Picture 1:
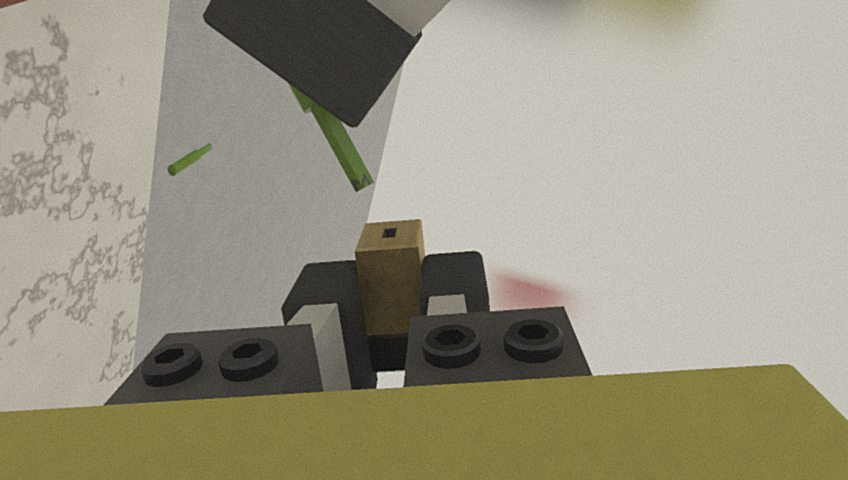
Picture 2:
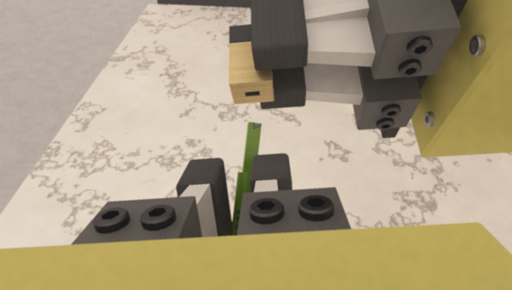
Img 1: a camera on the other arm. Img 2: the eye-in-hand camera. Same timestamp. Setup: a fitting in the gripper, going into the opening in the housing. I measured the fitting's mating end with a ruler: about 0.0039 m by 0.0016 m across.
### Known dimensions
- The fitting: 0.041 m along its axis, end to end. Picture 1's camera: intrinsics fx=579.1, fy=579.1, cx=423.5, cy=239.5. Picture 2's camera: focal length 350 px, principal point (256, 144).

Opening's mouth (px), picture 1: (389, 232)
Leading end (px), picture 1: (365, 187)
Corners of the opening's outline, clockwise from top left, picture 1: (385, 228), (396, 228), (394, 236), (382, 237)
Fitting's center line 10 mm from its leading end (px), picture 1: (335, 132)
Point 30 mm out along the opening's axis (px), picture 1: (366, 47)
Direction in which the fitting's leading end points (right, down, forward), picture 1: [0.47, 0.87, 0.14]
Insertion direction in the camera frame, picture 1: [0.09, 0.93, 0.37]
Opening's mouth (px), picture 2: (252, 93)
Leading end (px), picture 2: (254, 122)
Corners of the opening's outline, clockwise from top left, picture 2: (245, 92), (259, 91), (259, 95), (245, 96)
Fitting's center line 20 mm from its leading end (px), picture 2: (246, 190)
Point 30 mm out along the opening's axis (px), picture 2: (255, 188)
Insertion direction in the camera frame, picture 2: [-0.03, -0.89, 0.46]
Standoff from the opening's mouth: 8 mm
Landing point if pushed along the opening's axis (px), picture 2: (253, 99)
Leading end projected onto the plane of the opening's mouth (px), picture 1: (371, 234)
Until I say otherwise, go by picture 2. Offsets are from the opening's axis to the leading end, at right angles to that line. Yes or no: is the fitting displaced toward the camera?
No
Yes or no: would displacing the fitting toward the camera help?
Yes
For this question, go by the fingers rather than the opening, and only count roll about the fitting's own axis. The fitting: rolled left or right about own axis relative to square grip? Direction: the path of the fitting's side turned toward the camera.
Right
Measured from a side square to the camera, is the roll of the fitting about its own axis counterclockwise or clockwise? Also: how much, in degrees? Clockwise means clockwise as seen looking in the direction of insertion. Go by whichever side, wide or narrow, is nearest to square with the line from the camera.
Unclear from this view: somewhere between 16° clockwise and 14° counterclockwise. I'd look again from closer, or from another side.
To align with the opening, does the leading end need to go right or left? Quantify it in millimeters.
0 mm
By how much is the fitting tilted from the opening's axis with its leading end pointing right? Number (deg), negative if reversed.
9
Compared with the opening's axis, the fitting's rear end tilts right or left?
Left
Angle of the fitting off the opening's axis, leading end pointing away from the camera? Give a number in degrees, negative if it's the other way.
-24
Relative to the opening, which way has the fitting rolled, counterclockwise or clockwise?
Clockwise
